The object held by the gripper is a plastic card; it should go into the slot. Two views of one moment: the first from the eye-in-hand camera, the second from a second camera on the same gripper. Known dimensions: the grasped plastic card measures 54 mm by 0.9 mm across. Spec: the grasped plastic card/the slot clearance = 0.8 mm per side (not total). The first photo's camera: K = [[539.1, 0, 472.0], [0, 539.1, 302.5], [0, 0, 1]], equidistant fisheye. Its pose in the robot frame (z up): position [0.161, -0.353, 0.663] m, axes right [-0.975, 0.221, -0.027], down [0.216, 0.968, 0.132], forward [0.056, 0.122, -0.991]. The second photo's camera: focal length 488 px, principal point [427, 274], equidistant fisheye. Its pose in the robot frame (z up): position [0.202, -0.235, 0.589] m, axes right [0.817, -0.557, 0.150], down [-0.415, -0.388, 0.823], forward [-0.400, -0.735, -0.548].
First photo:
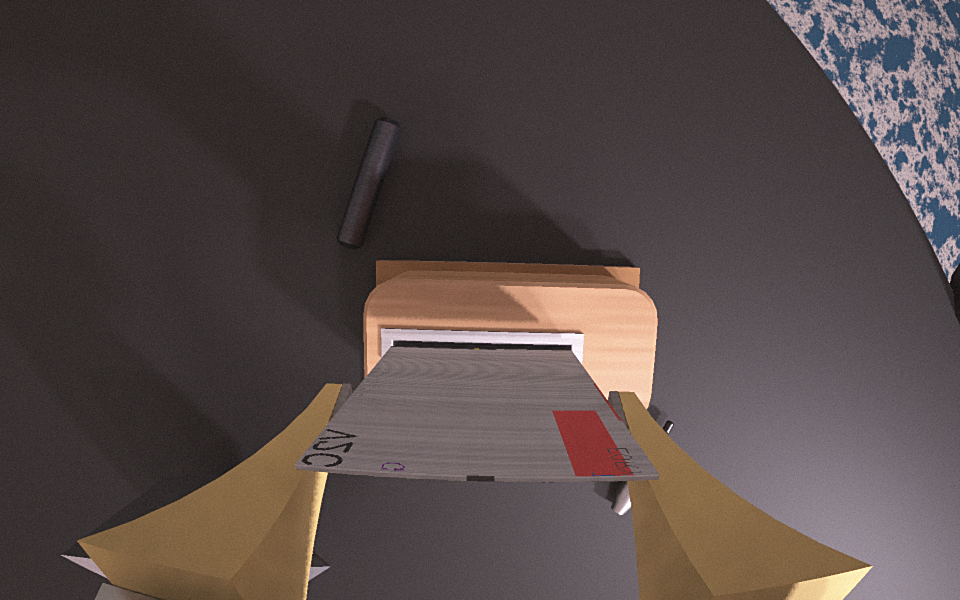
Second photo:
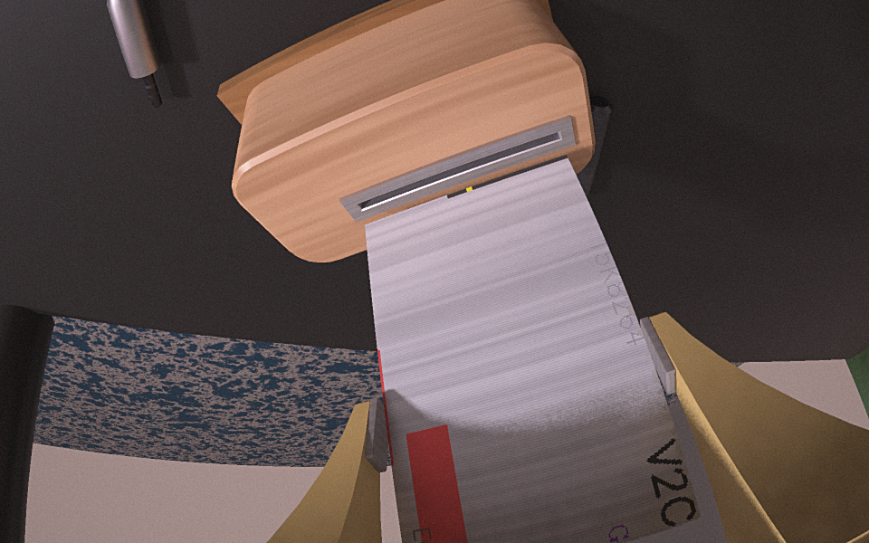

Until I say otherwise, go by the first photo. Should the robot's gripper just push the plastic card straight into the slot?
Yes. It's lined up and straight, so slide it straight in.
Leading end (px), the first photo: [481, 350]
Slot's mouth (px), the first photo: [482, 347]
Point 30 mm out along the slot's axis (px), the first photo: [480, 372]
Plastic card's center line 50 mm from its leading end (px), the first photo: [479, 402]
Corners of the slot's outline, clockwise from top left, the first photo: [392, 340], [571, 345], [571, 353], [392, 348]
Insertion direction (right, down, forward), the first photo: [0.03, -0.13, 0.99]
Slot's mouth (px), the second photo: [457, 171]
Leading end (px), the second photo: [463, 189]
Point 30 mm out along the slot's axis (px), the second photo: [483, 266]
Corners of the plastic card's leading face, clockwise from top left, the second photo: [369, 222], [560, 155], [561, 158], [371, 224]
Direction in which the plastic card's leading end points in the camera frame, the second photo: [-0.15, -0.83, 0.55]
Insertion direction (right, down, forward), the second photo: [-0.15, -0.82, 0.55]
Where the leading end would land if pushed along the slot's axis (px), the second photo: [458, 172]
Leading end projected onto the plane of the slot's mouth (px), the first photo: [481, 345]
